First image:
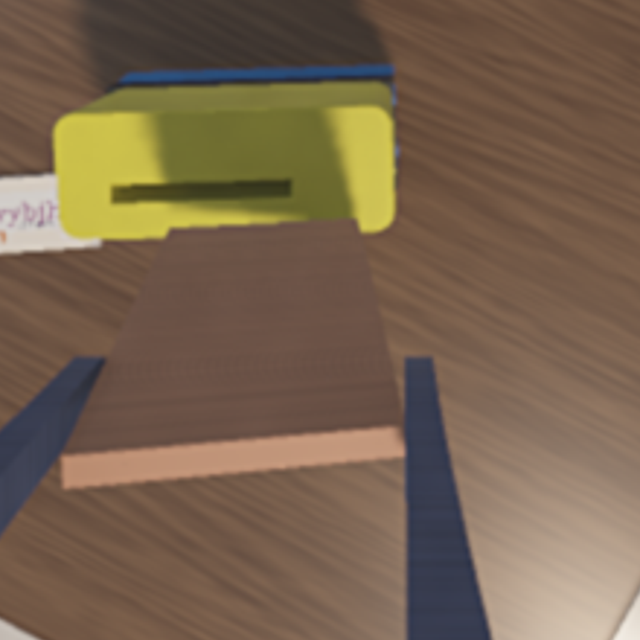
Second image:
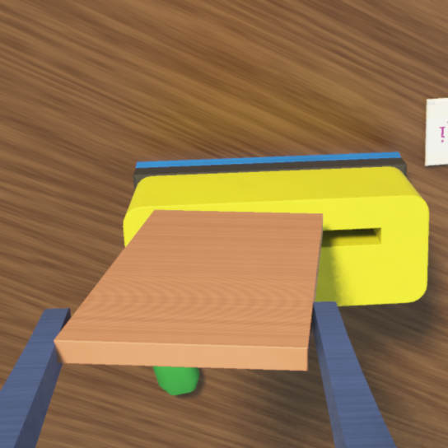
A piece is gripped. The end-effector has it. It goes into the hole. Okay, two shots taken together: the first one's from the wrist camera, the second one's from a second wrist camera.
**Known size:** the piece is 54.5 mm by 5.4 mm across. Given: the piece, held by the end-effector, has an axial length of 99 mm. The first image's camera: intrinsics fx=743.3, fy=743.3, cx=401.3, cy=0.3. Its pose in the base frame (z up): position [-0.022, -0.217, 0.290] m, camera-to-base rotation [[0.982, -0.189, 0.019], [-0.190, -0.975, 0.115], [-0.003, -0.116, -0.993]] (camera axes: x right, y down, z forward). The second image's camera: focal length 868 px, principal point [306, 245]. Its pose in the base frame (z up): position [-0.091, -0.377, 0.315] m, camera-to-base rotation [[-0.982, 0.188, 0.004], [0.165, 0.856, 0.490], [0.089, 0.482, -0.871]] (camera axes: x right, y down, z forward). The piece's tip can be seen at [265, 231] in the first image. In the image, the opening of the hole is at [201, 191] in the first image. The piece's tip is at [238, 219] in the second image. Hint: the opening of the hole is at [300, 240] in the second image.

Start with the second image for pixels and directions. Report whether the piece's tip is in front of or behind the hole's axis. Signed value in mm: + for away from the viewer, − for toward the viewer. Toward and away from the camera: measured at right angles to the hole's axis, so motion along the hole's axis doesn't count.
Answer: -12
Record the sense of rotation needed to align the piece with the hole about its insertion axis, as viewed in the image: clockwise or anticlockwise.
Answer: anticlockwise
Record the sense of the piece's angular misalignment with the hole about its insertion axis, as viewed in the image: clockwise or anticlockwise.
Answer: clockwise
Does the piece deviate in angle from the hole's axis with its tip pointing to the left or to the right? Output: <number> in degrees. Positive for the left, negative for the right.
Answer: -7.8
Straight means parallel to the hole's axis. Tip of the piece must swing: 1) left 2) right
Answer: 1
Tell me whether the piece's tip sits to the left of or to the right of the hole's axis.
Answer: left
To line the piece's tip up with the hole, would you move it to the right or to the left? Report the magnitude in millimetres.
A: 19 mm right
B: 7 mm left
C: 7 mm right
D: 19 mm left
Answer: A
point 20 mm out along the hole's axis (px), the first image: [181, 215]
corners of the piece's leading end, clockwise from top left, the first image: [169, 226], [358, 217], [358, 235], [169, 245]
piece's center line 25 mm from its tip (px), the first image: [261, 266]
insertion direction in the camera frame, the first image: [0.00, -0.06, 1.00]
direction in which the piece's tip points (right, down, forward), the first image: [-0.14, -0.06, 0.99]
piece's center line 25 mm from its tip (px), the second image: [227, 244]
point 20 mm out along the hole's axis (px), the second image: [305, 260]
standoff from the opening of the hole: 7 mm
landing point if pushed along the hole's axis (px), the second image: [238, 213]
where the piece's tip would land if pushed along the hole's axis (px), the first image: [269, 223]
